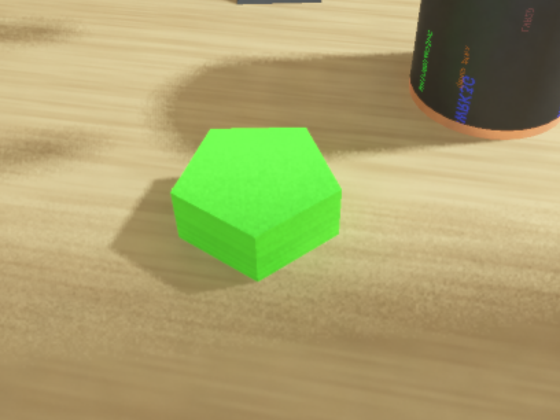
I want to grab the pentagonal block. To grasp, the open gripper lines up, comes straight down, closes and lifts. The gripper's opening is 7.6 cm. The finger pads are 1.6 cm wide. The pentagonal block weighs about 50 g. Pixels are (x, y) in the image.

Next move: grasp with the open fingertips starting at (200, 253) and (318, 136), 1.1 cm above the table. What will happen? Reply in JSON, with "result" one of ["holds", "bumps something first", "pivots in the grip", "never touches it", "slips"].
{"result": "holds"}
